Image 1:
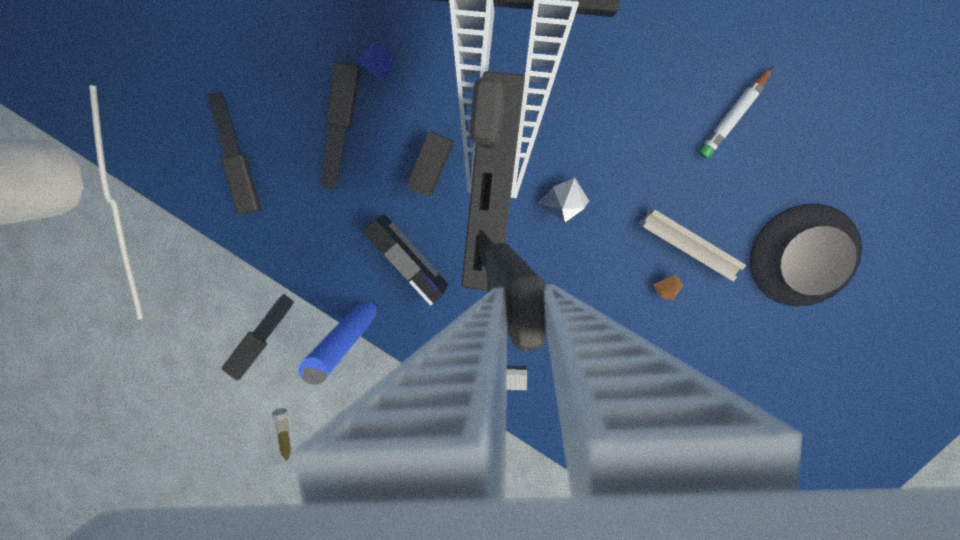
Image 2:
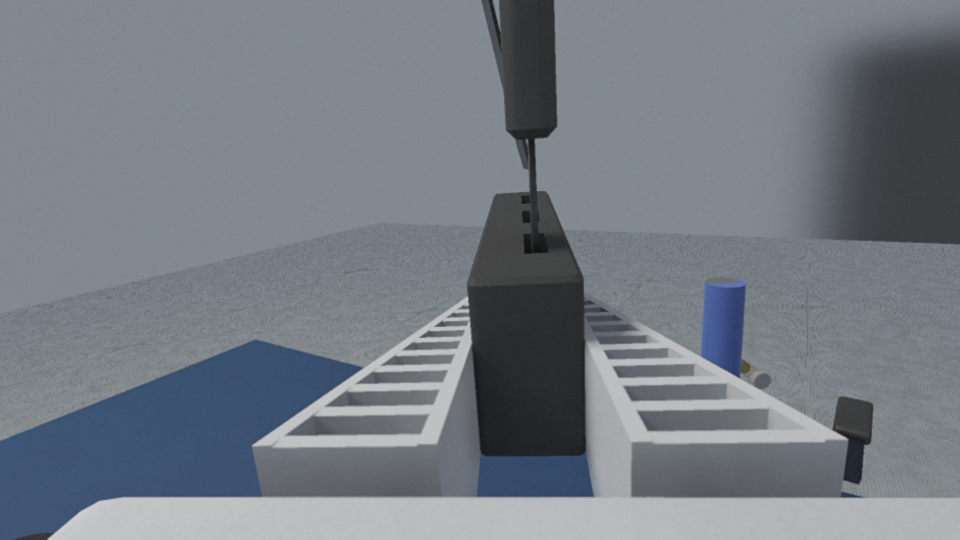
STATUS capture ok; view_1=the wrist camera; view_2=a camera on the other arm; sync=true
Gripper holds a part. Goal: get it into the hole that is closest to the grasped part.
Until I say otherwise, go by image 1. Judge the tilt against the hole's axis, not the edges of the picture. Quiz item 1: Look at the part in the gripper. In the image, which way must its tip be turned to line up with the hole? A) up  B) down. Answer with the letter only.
B
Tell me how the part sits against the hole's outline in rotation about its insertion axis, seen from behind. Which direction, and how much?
Counterclockwise, 8 degrees
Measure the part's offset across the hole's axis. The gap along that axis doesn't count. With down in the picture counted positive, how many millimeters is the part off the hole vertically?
-7.4 mm
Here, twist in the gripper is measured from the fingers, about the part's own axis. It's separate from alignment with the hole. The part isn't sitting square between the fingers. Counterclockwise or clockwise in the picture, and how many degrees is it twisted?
Clockwise, 3°
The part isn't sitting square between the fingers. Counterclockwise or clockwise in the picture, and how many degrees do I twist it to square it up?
Counterclockwise, 3°
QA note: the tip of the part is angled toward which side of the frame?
Left
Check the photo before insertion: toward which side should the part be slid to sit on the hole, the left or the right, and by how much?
The left, 0.9 mm
